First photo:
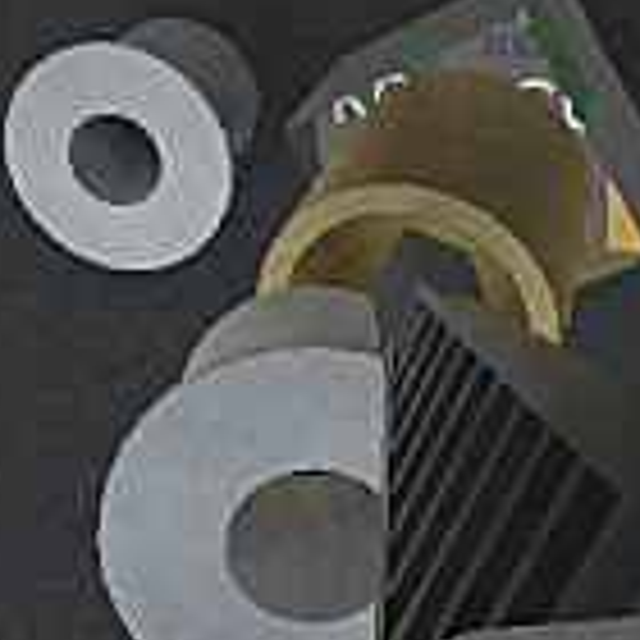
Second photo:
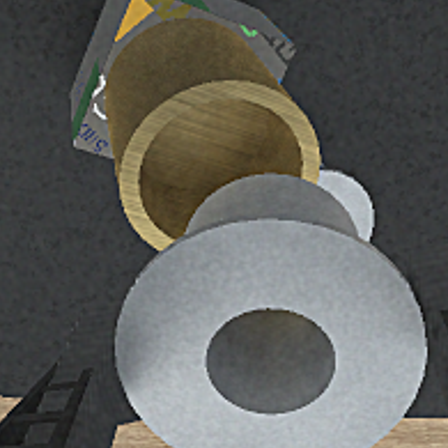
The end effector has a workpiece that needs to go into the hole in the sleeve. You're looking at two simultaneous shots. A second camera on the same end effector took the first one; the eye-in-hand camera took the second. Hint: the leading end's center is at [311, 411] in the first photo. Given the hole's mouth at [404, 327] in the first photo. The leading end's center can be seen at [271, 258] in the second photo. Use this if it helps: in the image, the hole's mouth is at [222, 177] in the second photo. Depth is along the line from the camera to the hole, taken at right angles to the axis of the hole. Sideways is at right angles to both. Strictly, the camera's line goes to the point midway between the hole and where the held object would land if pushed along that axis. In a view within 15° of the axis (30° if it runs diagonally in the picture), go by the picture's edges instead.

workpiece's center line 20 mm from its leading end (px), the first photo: [313, 486]
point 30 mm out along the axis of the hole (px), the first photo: [348, 449]
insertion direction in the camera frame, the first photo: [0.28, -0.55, 0.79]
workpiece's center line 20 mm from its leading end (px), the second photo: [271, 314]
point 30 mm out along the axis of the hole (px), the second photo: [261, 260]
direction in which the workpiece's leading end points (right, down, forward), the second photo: [-0.02, -0.37, 0.93]
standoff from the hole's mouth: 22.5 mm
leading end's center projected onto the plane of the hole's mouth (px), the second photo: [242, 198]
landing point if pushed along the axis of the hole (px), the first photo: [356, 323]

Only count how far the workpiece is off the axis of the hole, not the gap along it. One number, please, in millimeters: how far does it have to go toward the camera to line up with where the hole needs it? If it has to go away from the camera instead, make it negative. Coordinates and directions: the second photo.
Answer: +6.5 mm

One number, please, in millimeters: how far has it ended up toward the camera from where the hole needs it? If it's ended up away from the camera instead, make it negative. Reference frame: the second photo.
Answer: -6.5 mm

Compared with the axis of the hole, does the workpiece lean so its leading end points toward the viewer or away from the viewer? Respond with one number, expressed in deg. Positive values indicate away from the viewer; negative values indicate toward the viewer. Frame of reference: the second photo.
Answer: 15

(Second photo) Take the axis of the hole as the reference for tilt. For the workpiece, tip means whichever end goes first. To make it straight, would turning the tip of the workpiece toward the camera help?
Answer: Yes

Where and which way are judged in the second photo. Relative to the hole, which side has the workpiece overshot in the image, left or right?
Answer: Right

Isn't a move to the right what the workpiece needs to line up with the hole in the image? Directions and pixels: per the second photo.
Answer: No

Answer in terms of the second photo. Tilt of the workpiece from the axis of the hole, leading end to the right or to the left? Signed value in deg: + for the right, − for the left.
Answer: 12

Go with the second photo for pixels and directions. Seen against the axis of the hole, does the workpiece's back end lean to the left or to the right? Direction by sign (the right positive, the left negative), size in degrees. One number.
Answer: -12

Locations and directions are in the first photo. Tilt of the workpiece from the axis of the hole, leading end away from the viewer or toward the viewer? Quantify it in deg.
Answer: away, 14°

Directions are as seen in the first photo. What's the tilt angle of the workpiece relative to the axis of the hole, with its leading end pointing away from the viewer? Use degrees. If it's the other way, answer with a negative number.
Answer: 14
